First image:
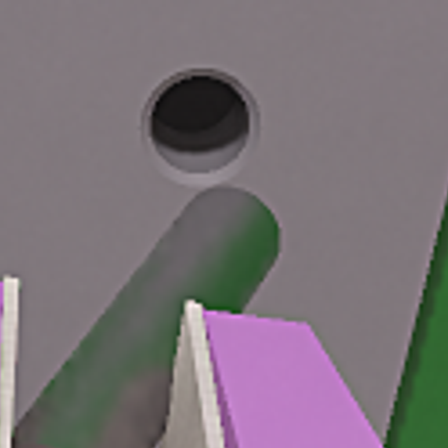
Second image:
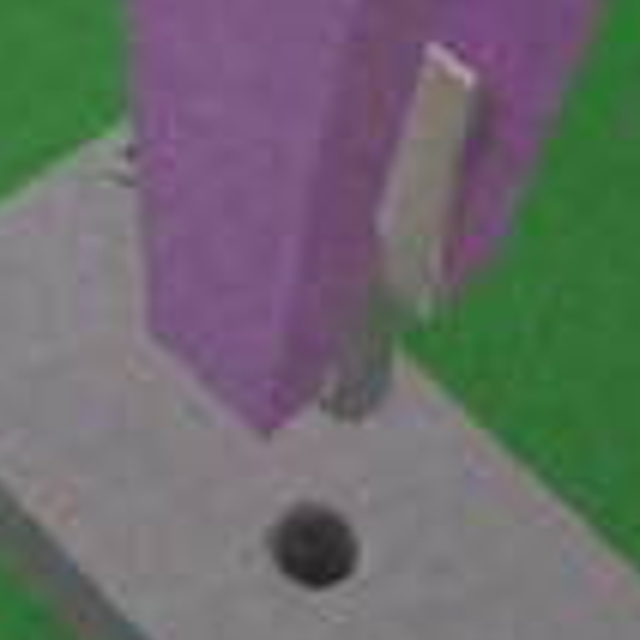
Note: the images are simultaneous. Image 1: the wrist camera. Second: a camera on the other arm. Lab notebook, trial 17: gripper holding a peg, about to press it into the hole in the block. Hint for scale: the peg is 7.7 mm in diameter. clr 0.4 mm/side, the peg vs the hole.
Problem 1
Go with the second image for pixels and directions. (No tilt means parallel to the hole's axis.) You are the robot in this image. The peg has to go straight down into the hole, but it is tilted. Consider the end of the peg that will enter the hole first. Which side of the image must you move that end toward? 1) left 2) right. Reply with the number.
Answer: 1

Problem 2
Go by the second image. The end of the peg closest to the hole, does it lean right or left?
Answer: It leans right.

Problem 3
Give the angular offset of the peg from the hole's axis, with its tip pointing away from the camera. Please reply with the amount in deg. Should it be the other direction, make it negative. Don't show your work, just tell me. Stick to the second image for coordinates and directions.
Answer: 20

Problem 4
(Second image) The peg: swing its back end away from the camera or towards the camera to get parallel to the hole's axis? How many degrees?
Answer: 20° away

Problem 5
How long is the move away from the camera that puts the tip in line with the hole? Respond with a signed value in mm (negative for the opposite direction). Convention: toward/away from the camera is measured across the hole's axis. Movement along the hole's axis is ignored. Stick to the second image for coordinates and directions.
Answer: 0

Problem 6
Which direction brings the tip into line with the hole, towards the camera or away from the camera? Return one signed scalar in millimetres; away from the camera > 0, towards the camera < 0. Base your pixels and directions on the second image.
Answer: 0
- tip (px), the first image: [229, 235]
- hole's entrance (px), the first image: [200, 127]
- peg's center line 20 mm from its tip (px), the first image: [145, 353]
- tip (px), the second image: [350, 379]
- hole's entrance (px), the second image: [318, 545]
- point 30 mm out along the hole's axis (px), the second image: [348, 377]
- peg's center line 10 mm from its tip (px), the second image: [347, 351]
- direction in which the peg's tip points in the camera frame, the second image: [0.04, 0.37, 0.93]
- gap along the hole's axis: 29 mm
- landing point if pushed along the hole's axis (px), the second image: [321, 542]
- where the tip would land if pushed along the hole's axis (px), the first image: [204, 128]

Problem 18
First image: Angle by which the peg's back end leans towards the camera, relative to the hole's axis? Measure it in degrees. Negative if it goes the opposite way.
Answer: -1

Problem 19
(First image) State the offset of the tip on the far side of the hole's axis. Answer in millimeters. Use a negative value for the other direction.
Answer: 0
